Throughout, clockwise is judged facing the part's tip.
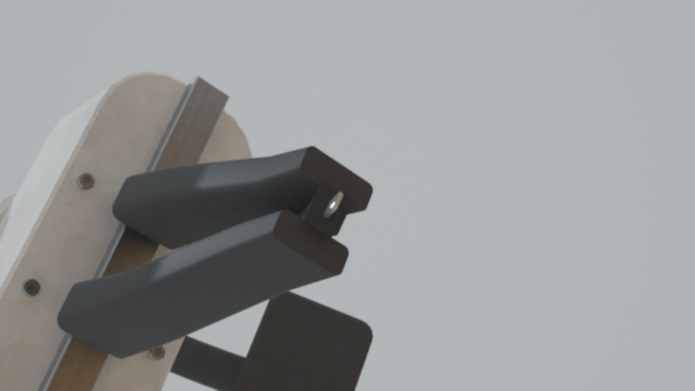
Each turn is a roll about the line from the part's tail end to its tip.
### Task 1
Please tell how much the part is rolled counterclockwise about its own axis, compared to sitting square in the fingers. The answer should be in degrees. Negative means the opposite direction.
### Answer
-3
